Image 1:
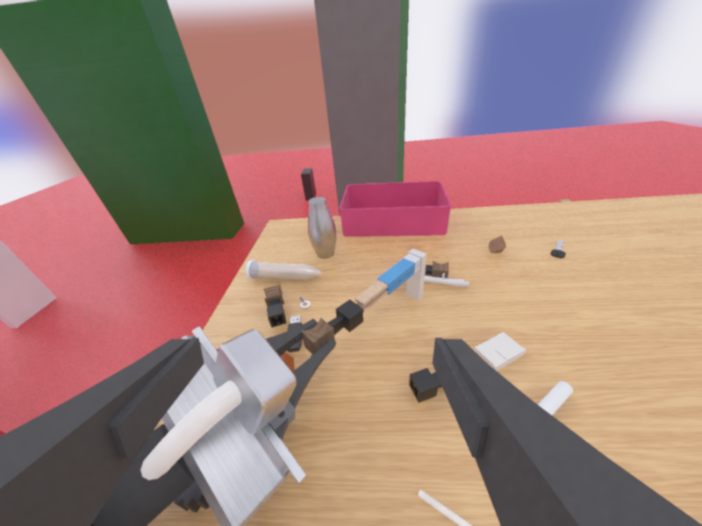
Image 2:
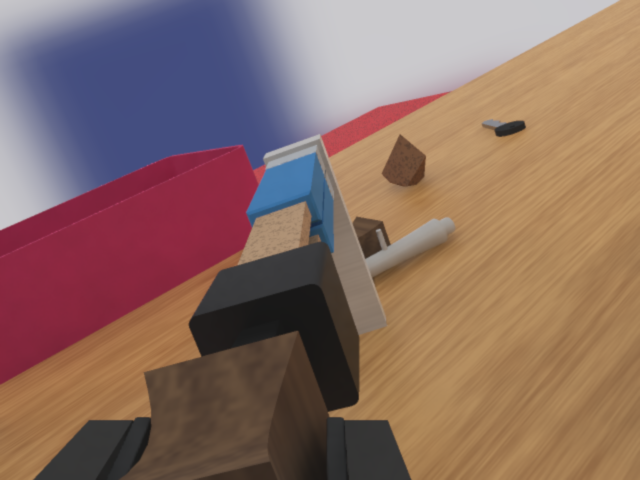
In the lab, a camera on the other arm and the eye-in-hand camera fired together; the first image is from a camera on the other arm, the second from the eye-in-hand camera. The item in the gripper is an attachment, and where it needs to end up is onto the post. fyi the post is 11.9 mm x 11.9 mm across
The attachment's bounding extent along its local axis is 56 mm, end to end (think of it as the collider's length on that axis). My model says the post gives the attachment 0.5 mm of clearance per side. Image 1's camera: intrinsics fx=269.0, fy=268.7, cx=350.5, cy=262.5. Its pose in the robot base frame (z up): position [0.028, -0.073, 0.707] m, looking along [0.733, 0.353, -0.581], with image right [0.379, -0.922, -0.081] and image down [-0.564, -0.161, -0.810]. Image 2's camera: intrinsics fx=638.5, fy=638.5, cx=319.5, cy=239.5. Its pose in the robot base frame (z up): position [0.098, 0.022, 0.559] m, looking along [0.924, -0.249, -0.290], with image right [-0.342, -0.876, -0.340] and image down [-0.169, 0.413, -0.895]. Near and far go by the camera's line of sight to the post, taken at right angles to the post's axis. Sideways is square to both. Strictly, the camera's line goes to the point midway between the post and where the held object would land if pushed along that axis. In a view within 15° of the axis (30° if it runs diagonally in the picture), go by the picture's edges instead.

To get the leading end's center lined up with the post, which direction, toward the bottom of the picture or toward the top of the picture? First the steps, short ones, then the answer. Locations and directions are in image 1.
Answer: Leading end at (356, 310), post at (359, 305)
Gap along the axis ≈ 6.6 mm
Pushed straight on, it lands at (361, 306)
Its miss has a component of 2.2 px toward the bottom of the picture
Scale that way ≈ 1.04 px/mm
Offset = 2.2 / 1.04 = 2.1 mm
Answer: up
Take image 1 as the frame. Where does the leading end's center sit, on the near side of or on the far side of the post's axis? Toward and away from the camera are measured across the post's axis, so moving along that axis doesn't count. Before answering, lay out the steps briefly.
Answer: Image 1: leading end at (356, 310), post at (359, 305)
Image 2: leading end at (289, 307), post at (277, 296)
Let g be the gap along the axis, d the offset away from image 1's camera, and s the offset downward in image 1
s ≈ 2.1 mm
In image 1 it looks 5.1 mm out along the axis: 0.87 g + 0.49 d = 5.1
In image 2 it looks 1.4 mm out along the axis: 0.4 g + 0.91 d + 0.07 s = 1.4
Solving: g = 6.8 mm, d = -1.6 mm
Answer: near side
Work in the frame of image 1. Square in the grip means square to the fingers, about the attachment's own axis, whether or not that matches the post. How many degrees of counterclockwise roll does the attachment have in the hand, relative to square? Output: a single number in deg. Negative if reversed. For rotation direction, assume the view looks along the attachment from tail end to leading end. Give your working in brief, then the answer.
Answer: Across its leading end, its midline runs from (349, 305) to (363, 315)
Square in the fingers, that would run from (350, 303) to (363, 317)
So it's rolled about 18° counterclockwise
Answer: 18
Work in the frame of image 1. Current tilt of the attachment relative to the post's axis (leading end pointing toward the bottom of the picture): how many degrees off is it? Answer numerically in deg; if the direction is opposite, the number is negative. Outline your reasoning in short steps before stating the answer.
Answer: Leading end at (356, 310)
50 mm back along its center line: (314, 340)
If it were straight, that would be at (316, 342)
The difference has a component of 2.7 px toward the top of the picture
At about 1.18 px/mm, that's 2.7 / 1.18 = 2.3 mm
Its tail end leans asin(2.3 / 50) = 3° that way, so its leading end points toward the bottom of the picture
Answer: 3
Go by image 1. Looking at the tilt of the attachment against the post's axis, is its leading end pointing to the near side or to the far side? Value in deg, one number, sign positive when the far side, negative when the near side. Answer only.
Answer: -1
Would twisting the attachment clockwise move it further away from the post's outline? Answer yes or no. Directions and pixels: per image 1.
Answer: Yes
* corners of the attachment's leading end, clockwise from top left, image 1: (349, 298), (363, 308), (363, 322), (350, 312)
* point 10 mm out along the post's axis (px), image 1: (352, 311)
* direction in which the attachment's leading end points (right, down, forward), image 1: [0.73, -0.43, 0.53]
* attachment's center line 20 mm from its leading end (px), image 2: (272, 369)
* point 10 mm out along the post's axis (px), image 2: (272, 321)
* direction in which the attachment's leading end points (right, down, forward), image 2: [0.06, -0.31, 0.95]
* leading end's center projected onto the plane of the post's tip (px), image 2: (291, 291)
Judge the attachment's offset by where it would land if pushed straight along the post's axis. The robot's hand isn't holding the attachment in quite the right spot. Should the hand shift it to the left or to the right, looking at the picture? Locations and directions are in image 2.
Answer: It should shift it to the left.
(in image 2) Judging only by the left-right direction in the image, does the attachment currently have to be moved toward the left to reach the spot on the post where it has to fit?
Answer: Yes
